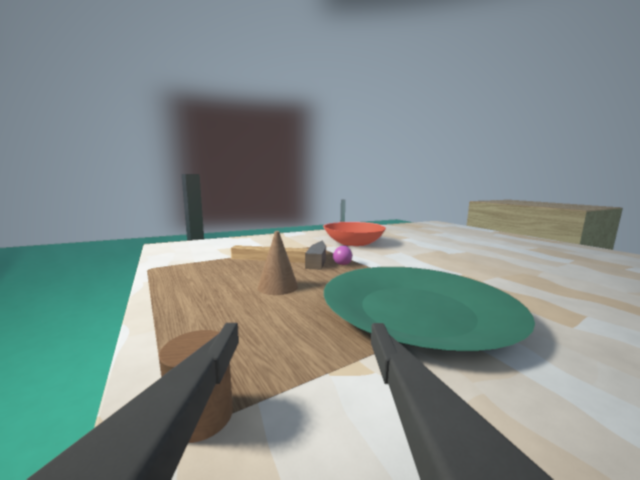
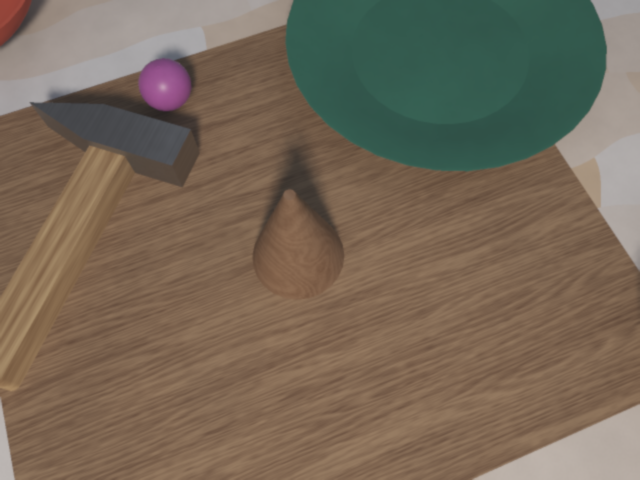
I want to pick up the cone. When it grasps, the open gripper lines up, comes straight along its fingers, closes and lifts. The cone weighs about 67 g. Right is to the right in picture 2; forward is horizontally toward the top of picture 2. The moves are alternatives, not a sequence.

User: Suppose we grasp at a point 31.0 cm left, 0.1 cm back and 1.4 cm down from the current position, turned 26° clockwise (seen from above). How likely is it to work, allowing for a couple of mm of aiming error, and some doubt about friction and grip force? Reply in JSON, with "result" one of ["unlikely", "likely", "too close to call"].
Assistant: {"result": "too close to call"}

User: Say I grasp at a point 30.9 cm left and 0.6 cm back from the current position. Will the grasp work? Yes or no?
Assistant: No
